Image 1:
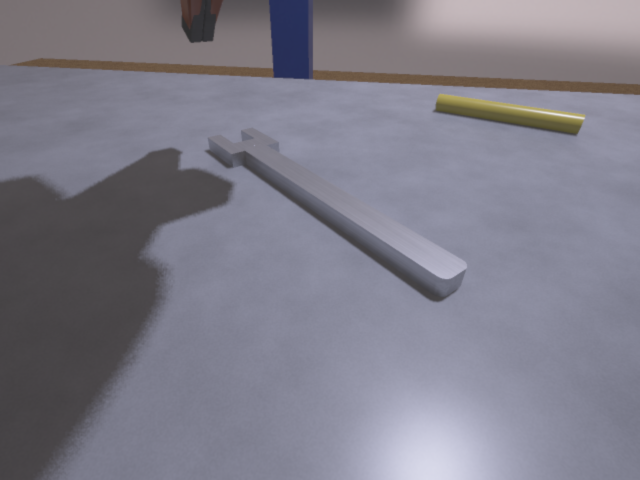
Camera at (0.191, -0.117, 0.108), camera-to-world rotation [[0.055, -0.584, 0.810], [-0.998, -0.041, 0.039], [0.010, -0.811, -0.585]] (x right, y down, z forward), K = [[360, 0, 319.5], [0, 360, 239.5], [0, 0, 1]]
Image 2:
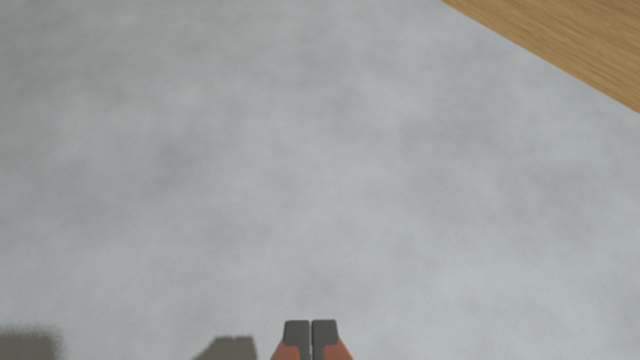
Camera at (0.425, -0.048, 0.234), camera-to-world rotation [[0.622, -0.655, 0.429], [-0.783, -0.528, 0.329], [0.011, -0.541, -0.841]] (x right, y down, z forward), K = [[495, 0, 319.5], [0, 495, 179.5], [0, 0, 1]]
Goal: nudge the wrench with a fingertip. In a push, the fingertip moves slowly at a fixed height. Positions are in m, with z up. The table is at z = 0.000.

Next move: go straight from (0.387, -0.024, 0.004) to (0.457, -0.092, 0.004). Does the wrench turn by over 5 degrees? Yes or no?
Yes
